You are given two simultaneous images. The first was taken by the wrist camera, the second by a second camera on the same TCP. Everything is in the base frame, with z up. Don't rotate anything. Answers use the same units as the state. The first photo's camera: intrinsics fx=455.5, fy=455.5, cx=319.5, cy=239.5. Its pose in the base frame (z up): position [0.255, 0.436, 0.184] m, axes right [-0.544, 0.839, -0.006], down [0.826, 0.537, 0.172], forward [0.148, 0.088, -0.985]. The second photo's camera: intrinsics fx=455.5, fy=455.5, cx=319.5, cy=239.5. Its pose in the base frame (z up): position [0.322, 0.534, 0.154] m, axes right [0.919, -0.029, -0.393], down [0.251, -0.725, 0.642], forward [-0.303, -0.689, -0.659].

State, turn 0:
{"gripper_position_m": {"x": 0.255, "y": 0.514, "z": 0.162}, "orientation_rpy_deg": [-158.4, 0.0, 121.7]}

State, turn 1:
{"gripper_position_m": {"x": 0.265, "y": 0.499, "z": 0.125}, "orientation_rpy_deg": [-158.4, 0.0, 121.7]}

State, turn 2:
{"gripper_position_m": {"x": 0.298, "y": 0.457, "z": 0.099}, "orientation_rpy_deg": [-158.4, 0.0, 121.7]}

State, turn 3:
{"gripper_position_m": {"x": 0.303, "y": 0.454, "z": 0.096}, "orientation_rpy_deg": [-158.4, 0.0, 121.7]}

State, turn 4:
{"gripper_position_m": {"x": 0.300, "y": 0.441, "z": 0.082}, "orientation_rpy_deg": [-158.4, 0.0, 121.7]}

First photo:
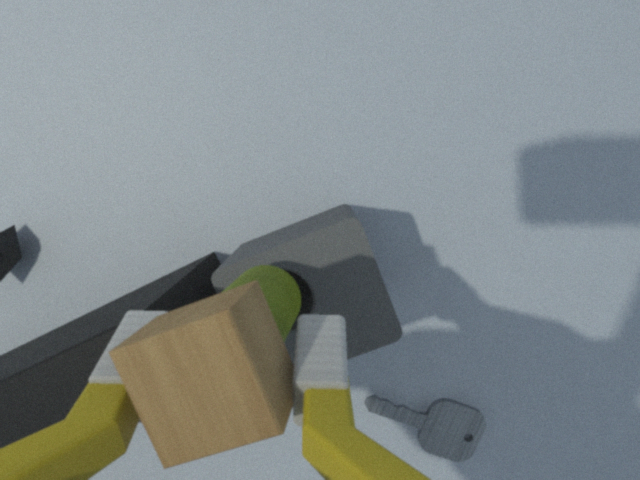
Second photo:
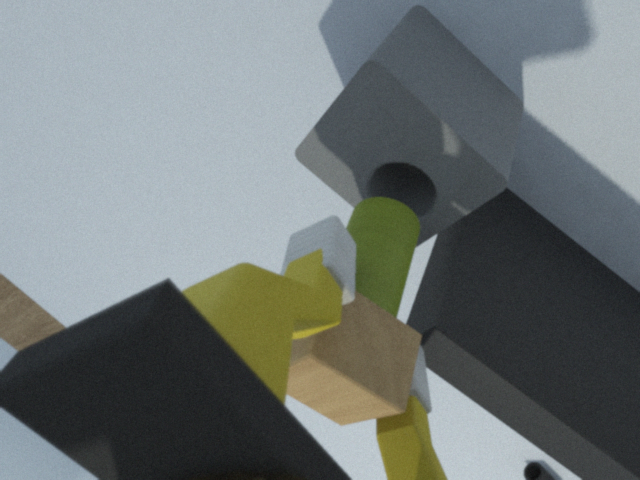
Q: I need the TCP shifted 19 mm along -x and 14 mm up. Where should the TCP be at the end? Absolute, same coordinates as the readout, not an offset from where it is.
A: {"x": 0.281, "y": 0.441, "z": 0.096}
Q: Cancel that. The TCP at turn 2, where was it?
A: {"x": 0.298, "y": 0.457, "z": 0.099}
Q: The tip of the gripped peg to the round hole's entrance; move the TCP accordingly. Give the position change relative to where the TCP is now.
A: {"x": 0.002, "y": 0.005, "z": -0.009}
